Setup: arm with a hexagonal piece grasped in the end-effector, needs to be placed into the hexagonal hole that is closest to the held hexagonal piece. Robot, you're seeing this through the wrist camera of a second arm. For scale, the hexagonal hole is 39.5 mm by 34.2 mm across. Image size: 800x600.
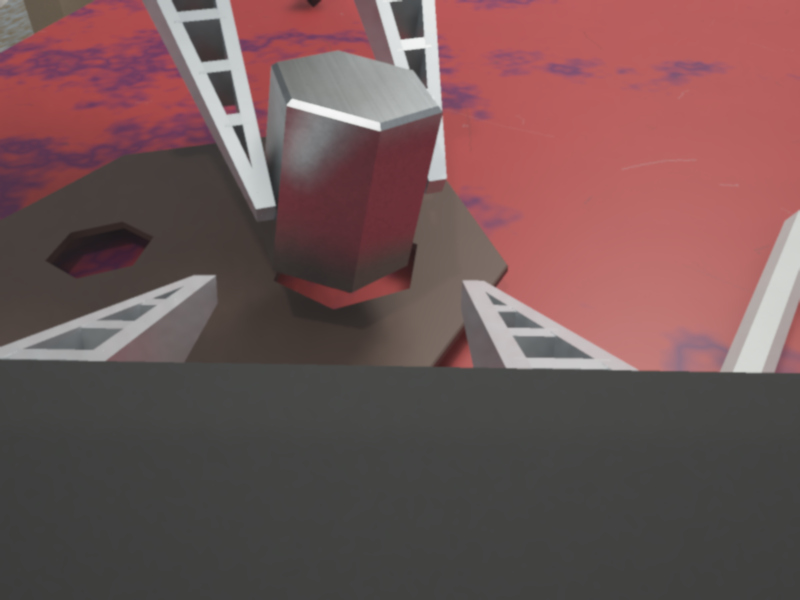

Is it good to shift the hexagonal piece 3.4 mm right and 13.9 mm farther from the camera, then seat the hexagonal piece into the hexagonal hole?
No. Swing the hexagonal piece's top 11 degrees left and 3 degrees farther from the camera, pivoting on its leading end. Roll it 24 degrees clockwise, as seen from its top. Then make that move, and guide it straight in.
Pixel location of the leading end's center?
[332, 247]
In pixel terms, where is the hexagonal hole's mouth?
[347, 261]
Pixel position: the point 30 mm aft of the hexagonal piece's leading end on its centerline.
[350, 128]
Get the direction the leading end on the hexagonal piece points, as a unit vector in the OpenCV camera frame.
[-0.18, 0.76, 0.62]
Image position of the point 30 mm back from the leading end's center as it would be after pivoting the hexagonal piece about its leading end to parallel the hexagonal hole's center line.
[322, 124]
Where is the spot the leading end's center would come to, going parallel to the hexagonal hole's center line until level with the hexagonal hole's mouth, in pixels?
[336, 295]
